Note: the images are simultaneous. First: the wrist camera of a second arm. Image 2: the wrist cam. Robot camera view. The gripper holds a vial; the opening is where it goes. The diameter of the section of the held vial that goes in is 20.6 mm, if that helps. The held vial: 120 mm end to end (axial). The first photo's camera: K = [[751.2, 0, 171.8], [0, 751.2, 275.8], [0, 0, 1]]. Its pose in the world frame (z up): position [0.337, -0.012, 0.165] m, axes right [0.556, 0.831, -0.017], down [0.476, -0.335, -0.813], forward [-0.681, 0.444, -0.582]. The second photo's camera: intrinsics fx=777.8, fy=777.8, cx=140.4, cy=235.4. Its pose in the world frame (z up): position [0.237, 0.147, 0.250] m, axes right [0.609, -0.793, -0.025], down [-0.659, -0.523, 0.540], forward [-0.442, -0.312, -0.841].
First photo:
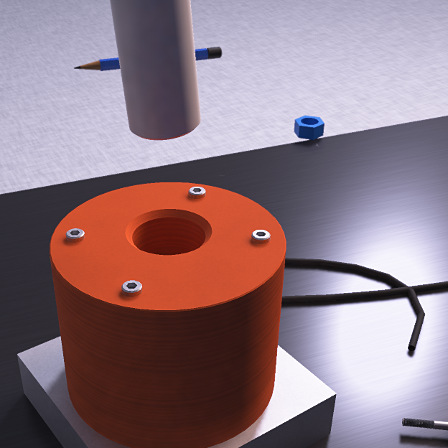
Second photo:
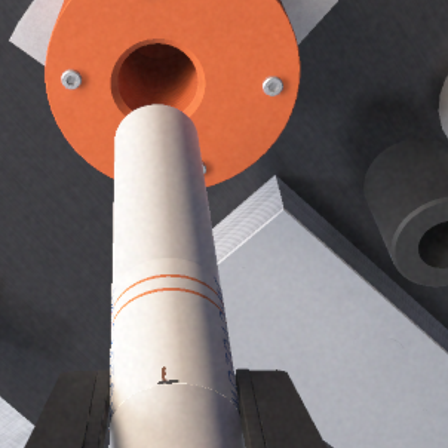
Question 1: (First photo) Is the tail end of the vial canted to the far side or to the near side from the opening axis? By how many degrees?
Near side, 0.8°
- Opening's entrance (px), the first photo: (168, 230)
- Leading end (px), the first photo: (165, 125)
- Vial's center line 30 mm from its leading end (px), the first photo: (152, 20)
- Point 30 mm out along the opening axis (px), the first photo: (166, 143)
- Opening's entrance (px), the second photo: (157, 84)
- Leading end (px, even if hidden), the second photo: (156, 139)
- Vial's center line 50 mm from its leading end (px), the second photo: (165, 268)
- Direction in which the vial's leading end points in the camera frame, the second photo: [-0.02, -0.60, 0.80]
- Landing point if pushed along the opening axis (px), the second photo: (157, 85)
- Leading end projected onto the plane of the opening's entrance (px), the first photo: (167, 230)
